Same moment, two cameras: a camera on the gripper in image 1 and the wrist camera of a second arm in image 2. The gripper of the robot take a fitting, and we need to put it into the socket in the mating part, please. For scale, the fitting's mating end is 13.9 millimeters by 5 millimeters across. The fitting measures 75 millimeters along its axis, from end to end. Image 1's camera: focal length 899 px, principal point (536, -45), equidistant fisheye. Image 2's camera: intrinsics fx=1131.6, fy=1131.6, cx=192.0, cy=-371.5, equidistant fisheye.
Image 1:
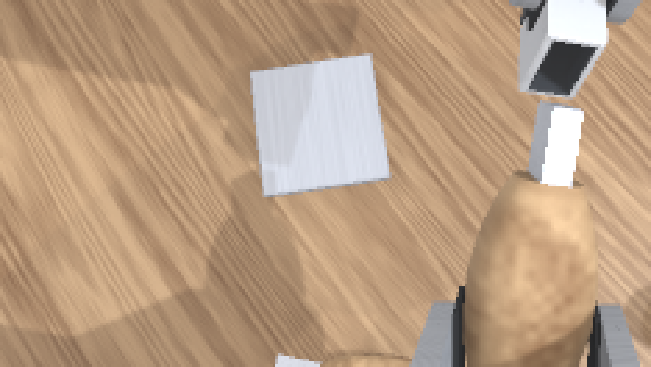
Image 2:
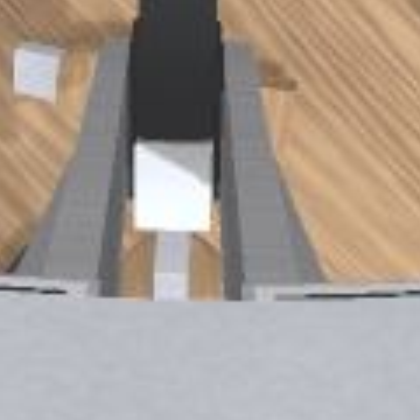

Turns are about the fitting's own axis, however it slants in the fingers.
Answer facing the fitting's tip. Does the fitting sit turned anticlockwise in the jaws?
Yes
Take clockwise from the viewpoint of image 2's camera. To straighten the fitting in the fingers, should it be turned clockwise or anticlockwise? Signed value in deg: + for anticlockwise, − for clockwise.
-10
